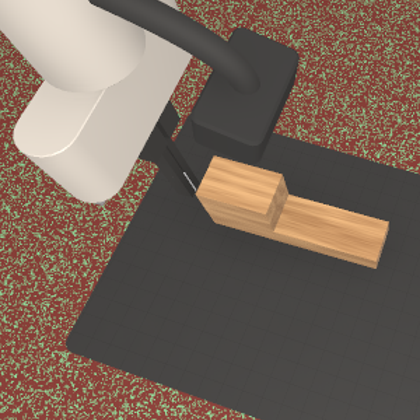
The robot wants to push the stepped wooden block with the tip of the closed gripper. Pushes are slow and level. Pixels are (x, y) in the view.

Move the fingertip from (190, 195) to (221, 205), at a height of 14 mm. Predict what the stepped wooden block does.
It slides along with almost no turn.
